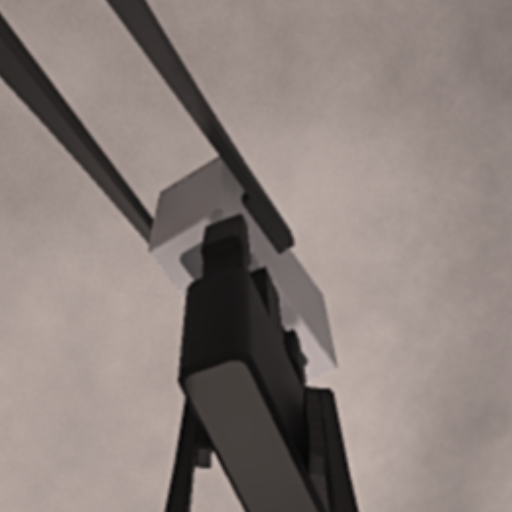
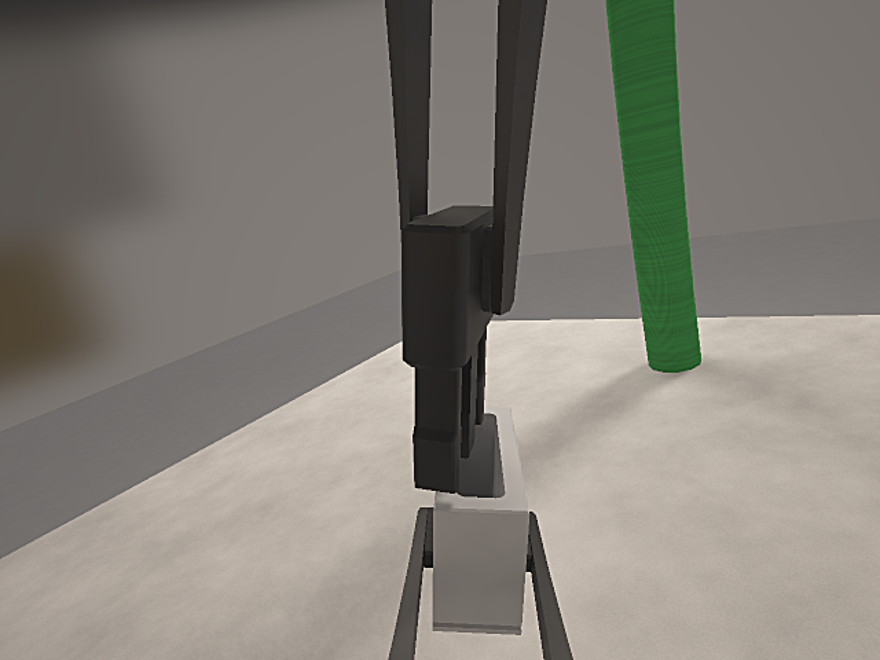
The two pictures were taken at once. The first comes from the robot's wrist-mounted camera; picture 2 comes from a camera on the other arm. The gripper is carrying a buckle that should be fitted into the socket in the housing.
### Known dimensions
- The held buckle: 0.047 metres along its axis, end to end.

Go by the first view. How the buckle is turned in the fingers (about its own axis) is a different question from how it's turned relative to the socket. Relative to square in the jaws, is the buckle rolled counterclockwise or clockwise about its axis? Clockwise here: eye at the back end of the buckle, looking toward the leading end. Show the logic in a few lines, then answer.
Across its leading end, its midline runs from [234, 292] to [272, 279]
Square in the fingers, that would run from [233, 285] to [273, 286]
So it's rolled about 24° counterclockwise
Answer: Counterclockwise

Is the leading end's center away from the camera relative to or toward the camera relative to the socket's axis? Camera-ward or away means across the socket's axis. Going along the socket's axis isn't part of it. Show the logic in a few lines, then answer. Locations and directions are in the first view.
The first view: leading end at [253, 285], socket at [245, 311]
The second view: leading end at [452, 449], socket at [478, 449]
Let g be the gap along the axis, d the offset away from the first view's camera, and s the offset to the right in the first view
s ≈ 1.8 mm
In the first view it looks -4.8 mm out along the axis: 0.55 g + 0.84 d - 0.01 s = -4.8
In the second view it looks -0.3 mm out along the axis: 0.87 g + 0.43 d + 0.24 s = -0.3
Solving: g = 2.9 mm, d = -7.6 mm
Answer: Toward

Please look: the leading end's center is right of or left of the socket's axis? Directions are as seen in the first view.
Right

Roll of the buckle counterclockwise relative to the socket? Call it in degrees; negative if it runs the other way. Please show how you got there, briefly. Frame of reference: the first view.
Across its leading end, its midline runs from [234, 292] to [272, 279]
Matched to the socket, that would run from [236, 295] to [270, 276]
So it's rolled about 11° clockwise
Answer: -11
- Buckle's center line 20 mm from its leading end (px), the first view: [256, 349]
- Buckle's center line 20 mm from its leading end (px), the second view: [454, 356]
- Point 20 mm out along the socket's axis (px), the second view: [482, 361]
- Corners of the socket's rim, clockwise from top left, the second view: [458, 412], [496, 413], [505, 498], [456, 496]
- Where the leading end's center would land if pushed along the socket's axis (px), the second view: [452, 462]
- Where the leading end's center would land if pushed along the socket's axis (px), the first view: [252, 277]
